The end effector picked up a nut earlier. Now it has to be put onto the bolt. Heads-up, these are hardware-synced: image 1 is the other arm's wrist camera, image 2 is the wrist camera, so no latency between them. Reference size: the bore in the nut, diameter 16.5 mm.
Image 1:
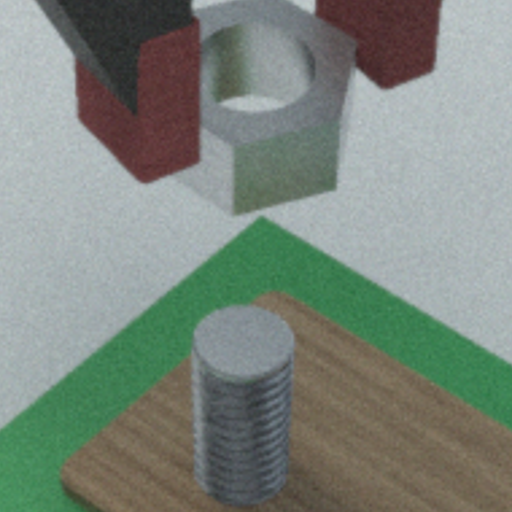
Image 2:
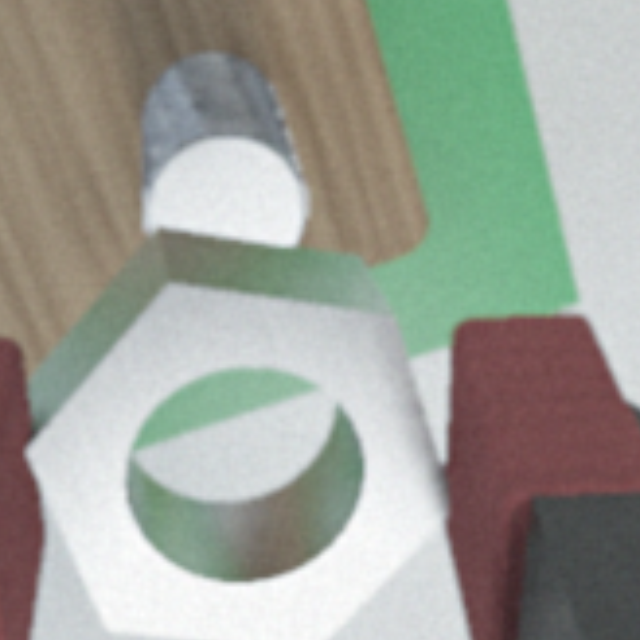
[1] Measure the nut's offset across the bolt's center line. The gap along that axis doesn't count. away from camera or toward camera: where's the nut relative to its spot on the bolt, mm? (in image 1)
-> away from camera, 2.3 mm
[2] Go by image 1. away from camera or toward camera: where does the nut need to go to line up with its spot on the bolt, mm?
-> toward camera, 2.3 mm
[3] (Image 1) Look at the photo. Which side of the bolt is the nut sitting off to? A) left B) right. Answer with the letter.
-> B
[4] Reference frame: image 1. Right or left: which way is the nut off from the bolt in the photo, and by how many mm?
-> Right, 0.8 mm
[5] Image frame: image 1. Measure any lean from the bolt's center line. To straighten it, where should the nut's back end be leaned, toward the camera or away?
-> It should be leaned away from the camera.
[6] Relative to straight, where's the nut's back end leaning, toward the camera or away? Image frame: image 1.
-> It's leaning toward the camera.
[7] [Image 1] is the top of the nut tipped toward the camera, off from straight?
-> yes
